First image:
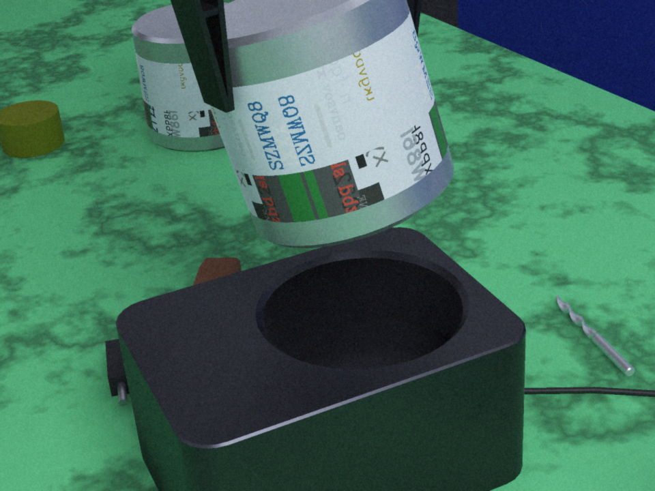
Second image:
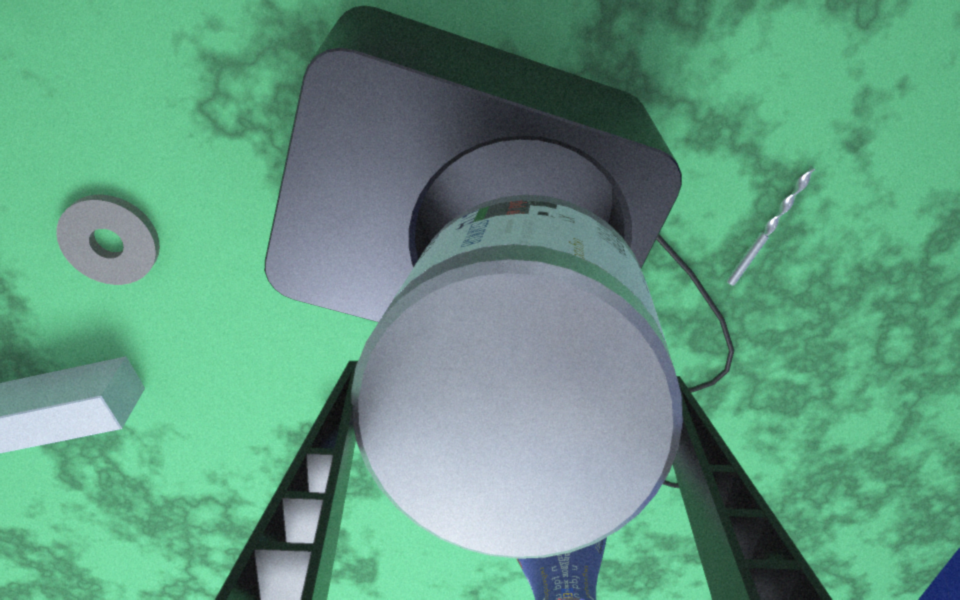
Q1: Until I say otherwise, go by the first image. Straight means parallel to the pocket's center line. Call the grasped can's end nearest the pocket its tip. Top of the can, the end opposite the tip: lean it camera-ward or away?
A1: Camera-ward
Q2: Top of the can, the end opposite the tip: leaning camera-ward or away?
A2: Away
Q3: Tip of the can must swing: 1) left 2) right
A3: 1
